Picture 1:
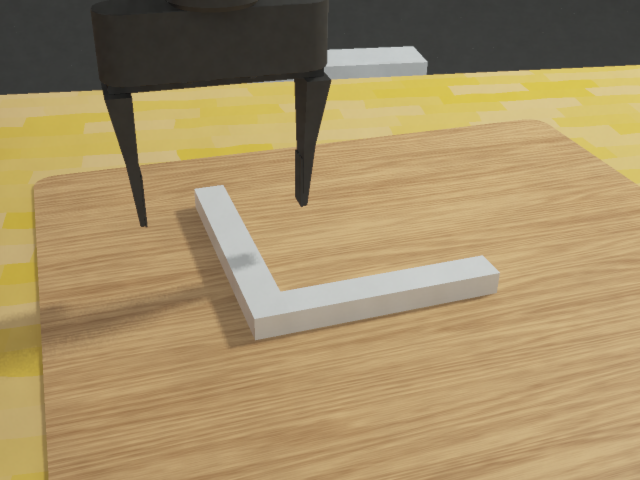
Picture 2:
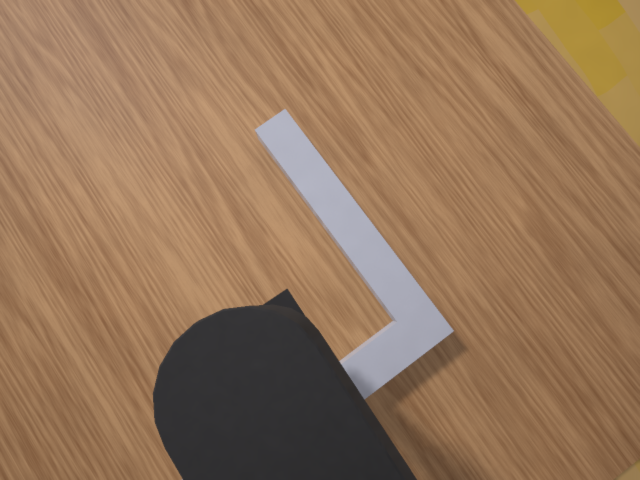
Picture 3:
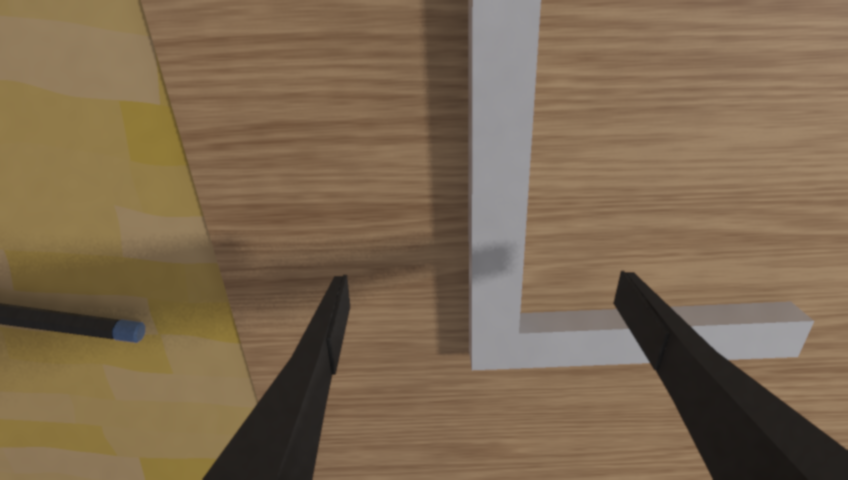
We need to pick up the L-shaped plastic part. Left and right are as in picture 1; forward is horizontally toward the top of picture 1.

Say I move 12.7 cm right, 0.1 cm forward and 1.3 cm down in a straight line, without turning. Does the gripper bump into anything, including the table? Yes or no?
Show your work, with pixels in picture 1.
Path of the gripper's tip: (224, 211) to (435, 232)
Height above the table: 4.5 cm to 3.3 cm
Nothing is in the way.
Answer: No
